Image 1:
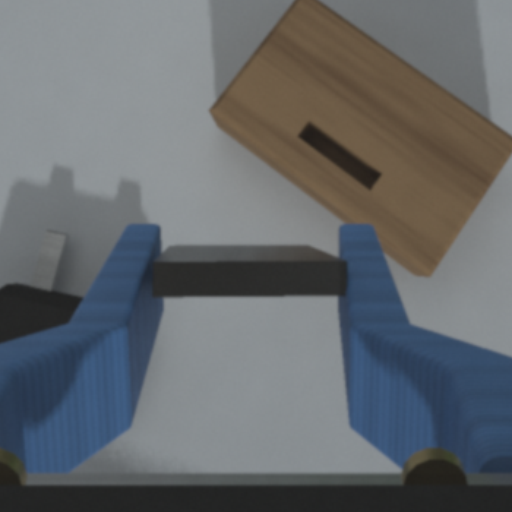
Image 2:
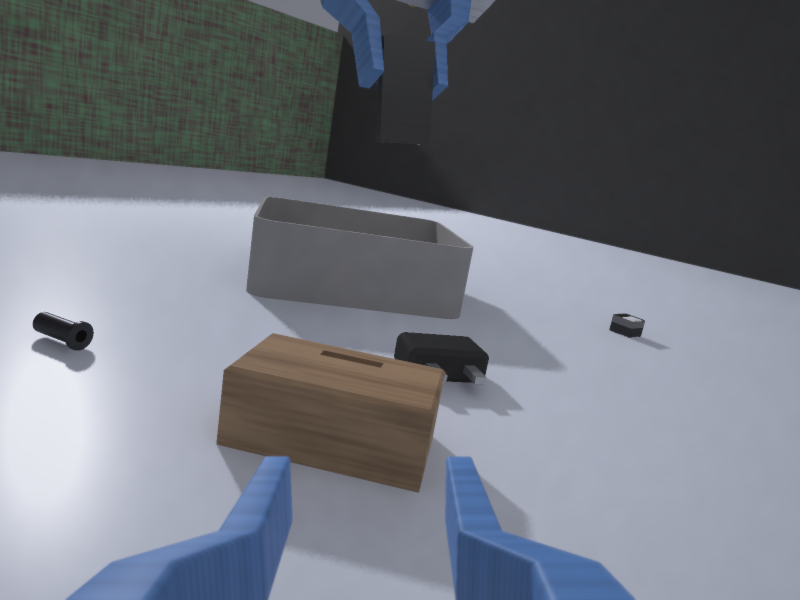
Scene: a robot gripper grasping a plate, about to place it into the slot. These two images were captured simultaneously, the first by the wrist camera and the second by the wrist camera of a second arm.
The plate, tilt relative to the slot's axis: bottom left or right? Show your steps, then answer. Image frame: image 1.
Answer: Bottom at [239, 257]
30 mm back along its center line: [247, 271]
If it were straight, that would be at [225, 256]
The difference has a component of 21.4 px right
At about 7.31 px/mm, that's 21.4 / 7.31 = 2.9 mm
Its upper end leans asin(2.9 / 30) = 6° that way, so its bottom points left
Final answer: Left
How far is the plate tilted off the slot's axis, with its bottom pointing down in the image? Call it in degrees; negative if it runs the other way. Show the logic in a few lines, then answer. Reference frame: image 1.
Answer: Bottom at [239, 257]
30 mm back along its center line: [247, 271]
If it were straight, that would be at [225, 256]
The difference has a component of 15.1 px down in the image
At about 7.64 px/mm, that's 15.1 / 7.64 = 2.0 mm
Its upper end leans asin(2.0 / 30) = 4° that way, so its bottom points up in the image
Final answer: -4
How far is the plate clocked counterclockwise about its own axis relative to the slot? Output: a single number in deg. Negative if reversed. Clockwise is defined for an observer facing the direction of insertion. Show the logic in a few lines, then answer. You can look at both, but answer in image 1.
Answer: Across its bottom, its midline runs from [169, 257] to [308, 257]
Matched to the slot, that would run from [184, 214] to [294, 301]
So it's rolled about 37° counterclockwise
Final answer: 37
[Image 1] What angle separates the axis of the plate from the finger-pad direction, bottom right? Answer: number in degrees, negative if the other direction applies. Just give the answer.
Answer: -6
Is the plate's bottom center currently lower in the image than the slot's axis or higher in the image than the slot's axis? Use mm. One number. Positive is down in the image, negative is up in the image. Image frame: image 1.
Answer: 28.6
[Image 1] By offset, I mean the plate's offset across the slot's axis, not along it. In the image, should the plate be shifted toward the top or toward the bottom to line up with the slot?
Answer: Toward the top
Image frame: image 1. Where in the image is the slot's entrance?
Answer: [339, 155]
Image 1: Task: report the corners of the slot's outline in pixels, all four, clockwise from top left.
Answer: [309, 119], [382, 173], [370, 190], [297, 136]
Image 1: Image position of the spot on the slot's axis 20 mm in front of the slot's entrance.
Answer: [343, 145]
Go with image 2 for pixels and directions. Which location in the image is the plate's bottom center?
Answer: [403, 143]
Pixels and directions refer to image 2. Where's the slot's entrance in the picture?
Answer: [351, 358]
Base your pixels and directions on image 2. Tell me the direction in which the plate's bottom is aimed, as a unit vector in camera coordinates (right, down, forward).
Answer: [-0.05, 0.97, 0.24]
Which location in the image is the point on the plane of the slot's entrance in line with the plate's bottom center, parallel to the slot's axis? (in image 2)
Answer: [372, 334]
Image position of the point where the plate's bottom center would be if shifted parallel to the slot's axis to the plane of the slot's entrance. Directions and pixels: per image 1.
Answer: [259, 259]
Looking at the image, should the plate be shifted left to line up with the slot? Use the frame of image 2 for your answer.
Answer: Yes
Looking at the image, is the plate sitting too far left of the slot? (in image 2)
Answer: No
